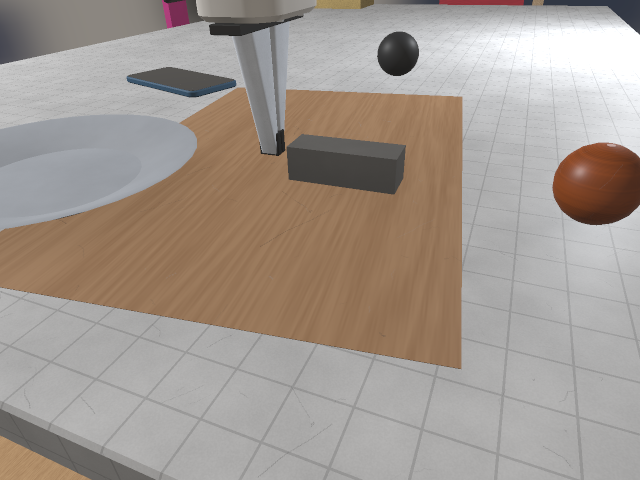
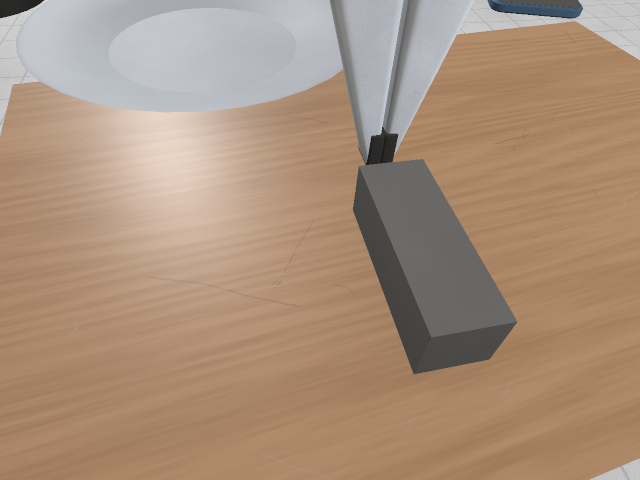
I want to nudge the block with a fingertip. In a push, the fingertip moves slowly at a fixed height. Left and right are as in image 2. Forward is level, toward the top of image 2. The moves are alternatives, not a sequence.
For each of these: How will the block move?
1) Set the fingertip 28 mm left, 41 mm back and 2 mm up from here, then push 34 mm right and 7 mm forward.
It slides, and turns clockwise by about 25° (seen from above).
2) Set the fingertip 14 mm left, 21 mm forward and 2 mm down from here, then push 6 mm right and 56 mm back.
It slides, and turns counterclockwise by about 10° (seen from above).
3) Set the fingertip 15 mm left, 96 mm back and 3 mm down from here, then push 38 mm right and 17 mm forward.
It slides, and turns counterclockwise by about 35° (seen from above).
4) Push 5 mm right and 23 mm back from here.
It slides along with almost no turn.
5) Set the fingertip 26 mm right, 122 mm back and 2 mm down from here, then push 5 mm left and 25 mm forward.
It slides along with almost no turn.
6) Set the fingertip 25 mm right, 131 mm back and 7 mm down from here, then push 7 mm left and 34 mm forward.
It slides along with almost no turn.
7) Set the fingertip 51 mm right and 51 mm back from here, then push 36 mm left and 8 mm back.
It slides along with almost no turn.
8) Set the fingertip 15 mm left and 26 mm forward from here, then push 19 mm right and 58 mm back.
It slides along with almost no turn.
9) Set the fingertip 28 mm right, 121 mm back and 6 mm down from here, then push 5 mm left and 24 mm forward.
It slides along with almost no turn.
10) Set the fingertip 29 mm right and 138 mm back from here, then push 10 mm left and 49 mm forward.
It slides along with almost no turn.
